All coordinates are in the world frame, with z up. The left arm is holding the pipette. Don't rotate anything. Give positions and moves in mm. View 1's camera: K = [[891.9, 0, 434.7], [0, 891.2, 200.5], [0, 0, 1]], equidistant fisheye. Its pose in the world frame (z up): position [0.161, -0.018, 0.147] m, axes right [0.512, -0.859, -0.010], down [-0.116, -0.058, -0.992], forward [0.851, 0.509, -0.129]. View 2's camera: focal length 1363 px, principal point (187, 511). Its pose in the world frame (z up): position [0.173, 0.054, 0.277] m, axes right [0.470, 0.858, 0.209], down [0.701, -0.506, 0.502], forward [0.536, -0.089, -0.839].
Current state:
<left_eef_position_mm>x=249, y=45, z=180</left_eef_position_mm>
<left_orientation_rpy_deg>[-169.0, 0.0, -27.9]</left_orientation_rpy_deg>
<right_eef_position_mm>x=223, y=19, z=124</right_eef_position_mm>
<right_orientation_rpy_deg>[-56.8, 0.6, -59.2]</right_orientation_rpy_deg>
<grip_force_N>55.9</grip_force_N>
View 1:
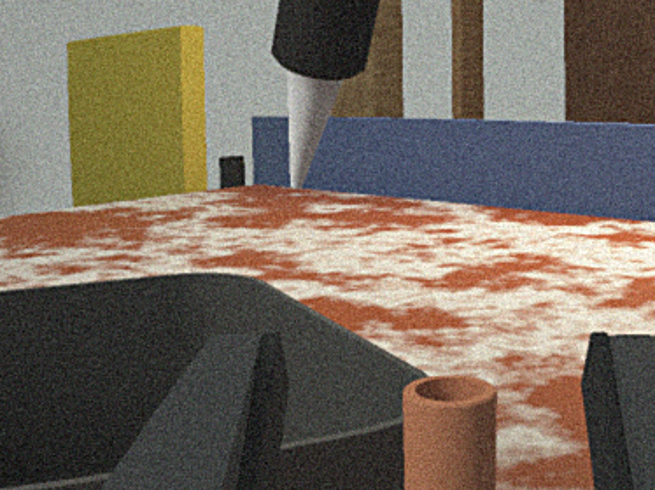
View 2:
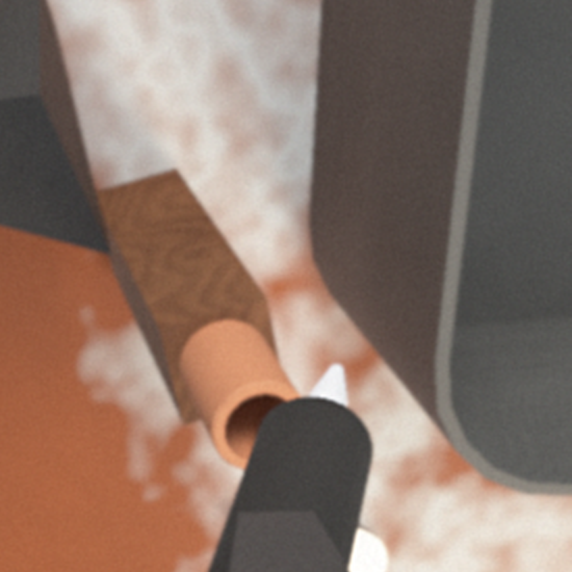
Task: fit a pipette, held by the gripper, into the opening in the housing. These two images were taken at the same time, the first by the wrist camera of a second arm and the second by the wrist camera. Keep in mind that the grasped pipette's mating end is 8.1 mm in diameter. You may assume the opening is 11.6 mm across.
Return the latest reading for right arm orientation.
[-56.8, 0.6, -59.2]

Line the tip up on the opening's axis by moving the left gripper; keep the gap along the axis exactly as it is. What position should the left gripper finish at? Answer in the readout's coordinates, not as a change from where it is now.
x=272, y=33, z=180
